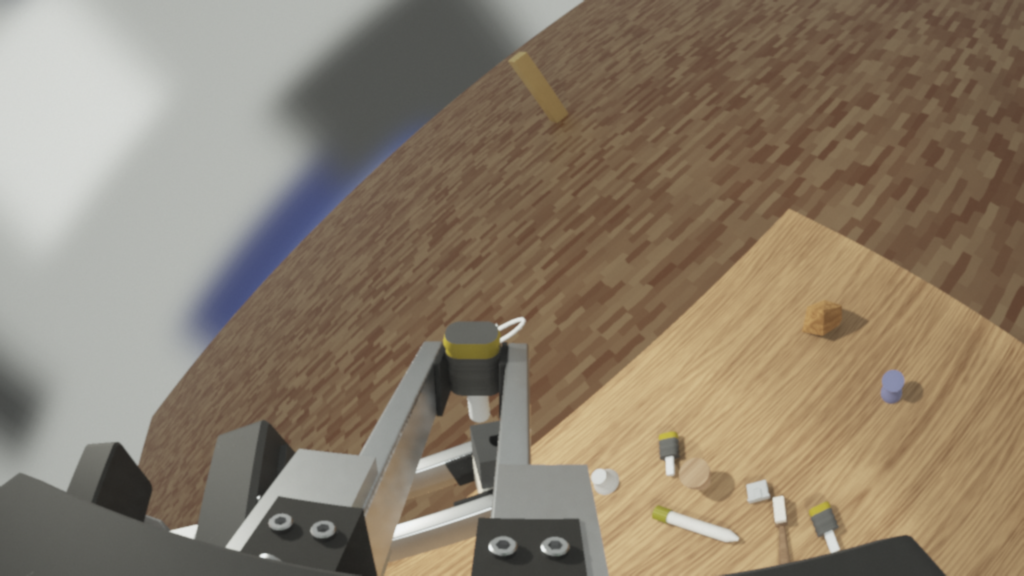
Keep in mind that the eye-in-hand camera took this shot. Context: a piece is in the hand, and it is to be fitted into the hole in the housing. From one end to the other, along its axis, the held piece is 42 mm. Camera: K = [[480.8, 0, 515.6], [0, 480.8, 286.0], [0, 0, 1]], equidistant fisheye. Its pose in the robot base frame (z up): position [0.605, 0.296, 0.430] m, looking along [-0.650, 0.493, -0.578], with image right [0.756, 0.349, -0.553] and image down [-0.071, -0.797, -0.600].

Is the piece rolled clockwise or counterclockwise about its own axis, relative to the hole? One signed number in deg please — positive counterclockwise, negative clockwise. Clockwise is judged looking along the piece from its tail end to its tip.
-15.8
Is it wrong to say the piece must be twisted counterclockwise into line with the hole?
No
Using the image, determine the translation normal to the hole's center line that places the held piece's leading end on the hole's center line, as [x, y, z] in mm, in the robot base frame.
[3.8, 5.4, -4.8]
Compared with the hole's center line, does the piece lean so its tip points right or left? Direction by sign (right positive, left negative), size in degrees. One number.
1.5
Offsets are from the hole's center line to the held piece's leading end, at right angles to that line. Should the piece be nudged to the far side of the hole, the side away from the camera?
Yes
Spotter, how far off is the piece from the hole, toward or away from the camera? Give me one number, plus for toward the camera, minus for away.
+3 mm
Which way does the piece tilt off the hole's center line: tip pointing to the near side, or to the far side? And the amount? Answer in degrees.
far side, 2.5 degrees
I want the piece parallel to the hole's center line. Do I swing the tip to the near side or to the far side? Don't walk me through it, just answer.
near side
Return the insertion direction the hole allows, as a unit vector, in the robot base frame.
[-0.39, -0.44, -0.81]
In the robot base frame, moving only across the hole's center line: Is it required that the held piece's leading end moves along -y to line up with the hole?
no
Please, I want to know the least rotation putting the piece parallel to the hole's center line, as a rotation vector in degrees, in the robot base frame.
[-3, 0, 1]
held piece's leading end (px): [479, 415]
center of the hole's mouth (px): [499, 439]
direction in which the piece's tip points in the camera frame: [0.02, 0.84, 0.54]
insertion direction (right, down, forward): [0.00, 0.86, 0.50]
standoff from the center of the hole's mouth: 18 mm
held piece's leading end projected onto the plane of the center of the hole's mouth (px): [481, 445]
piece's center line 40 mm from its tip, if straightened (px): [475, 334]
